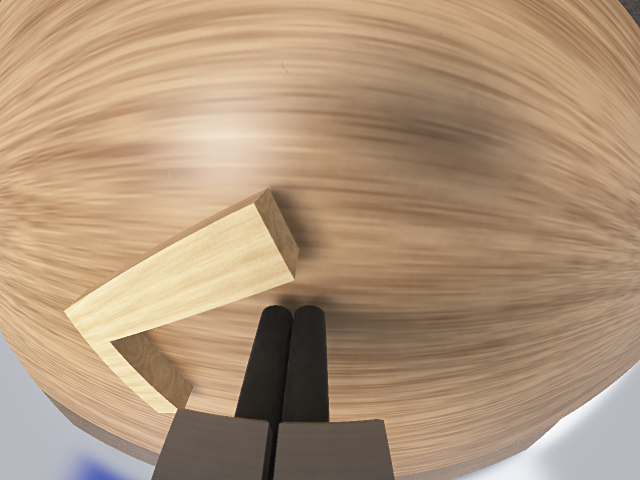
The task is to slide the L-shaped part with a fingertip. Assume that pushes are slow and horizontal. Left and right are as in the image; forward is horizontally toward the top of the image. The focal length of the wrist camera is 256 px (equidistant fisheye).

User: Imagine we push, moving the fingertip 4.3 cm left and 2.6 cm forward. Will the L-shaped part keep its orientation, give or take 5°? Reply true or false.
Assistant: false

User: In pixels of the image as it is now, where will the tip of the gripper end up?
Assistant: [173, 263]

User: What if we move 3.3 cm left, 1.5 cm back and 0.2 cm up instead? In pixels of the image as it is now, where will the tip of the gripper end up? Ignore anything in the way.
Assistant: [219, 350]

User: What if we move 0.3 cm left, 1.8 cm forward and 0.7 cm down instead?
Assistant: [284, 277]

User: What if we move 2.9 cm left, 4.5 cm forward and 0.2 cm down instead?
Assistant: [201, 210]

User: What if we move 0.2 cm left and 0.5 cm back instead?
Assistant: [289, 334]
